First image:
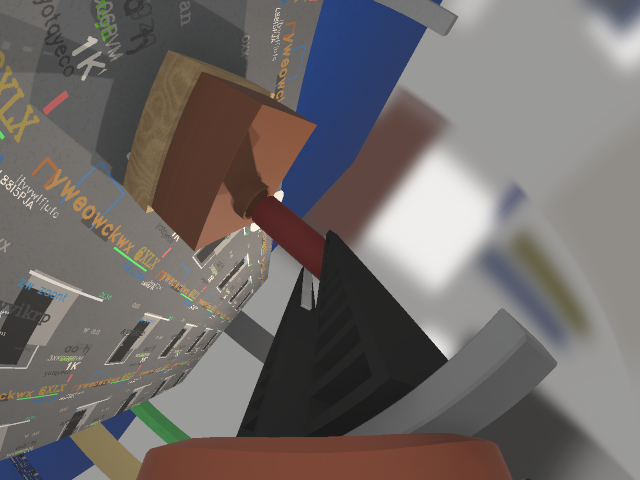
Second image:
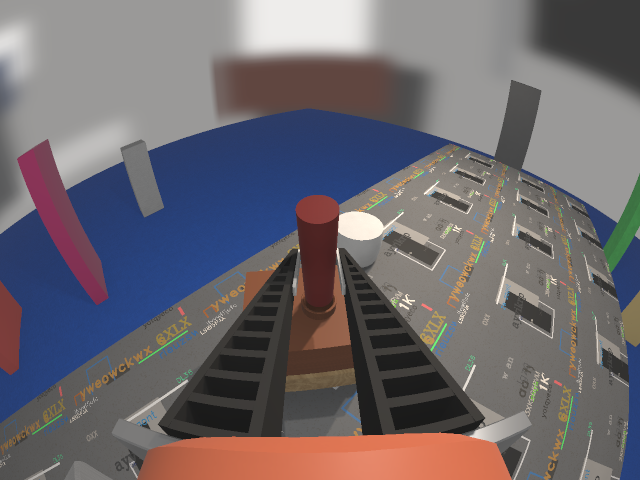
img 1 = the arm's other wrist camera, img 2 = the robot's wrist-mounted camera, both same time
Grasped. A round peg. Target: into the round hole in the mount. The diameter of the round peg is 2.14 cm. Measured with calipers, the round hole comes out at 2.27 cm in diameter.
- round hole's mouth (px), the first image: (257,204)
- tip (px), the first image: (264,209)
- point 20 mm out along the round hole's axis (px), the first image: (280,222)
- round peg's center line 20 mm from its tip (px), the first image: (285,227)
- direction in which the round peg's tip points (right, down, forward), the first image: [-0.75, -0.62, 0.23]
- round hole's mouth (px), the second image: (318,299)
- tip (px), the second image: (319,294)
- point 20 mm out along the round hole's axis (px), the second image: (319,281)
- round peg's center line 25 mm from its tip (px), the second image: (318,276)
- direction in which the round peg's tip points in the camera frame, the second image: [0.01, 0.66, 0.75]
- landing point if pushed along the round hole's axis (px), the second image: (319,299)
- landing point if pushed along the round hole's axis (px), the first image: (257,204)

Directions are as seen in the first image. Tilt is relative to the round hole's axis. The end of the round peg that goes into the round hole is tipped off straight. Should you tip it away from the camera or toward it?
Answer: toward

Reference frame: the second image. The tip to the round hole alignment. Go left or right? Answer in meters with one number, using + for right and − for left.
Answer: -0.0001

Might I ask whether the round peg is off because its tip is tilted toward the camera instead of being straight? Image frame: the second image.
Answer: No
